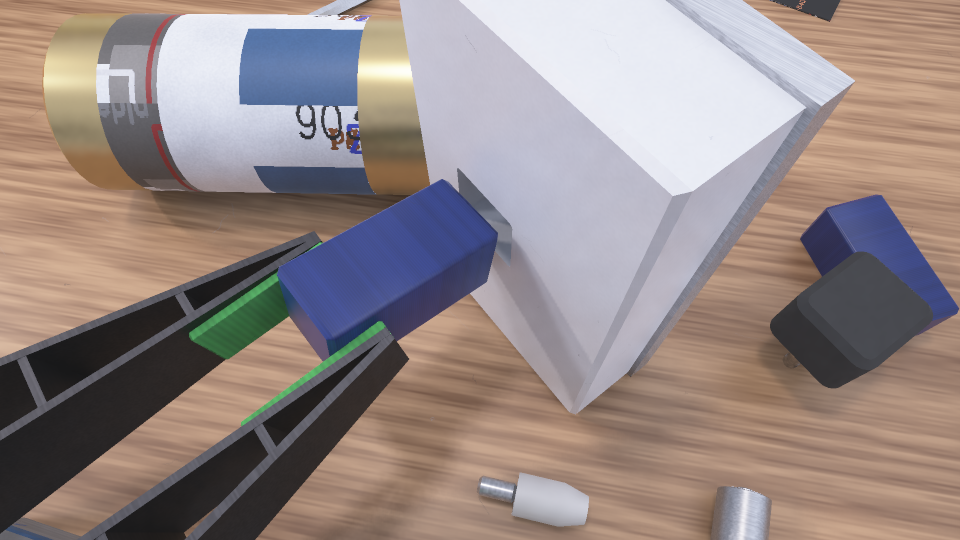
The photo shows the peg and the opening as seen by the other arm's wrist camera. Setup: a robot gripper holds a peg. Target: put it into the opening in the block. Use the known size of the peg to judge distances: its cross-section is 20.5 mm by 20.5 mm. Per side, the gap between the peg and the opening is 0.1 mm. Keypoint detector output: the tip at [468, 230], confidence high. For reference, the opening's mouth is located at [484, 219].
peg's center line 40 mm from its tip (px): [323, 317]
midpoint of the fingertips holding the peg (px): [362, 295]
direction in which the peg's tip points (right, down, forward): [0.76, -0.49, 0.43]
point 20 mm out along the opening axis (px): [416, 264]
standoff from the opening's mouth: 4.9 mm
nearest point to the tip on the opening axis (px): [468, 229]
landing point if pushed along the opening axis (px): [484, 219]

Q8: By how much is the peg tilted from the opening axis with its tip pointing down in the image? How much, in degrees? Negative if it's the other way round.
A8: 3

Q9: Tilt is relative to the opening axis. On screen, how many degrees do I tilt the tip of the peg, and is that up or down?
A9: 3°, up

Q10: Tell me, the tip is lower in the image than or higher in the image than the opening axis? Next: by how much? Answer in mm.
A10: 0.0 mm

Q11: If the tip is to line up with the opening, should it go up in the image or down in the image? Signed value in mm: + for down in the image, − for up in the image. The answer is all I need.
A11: 0.0

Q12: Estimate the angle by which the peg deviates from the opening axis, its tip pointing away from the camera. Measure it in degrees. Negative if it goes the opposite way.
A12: 10

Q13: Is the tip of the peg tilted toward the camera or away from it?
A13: away

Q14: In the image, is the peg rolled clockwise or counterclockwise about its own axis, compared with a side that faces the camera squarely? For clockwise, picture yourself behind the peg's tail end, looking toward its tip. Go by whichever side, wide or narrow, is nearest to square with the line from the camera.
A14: counterclockwise
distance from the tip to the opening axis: 0.1 mm
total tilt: 11°
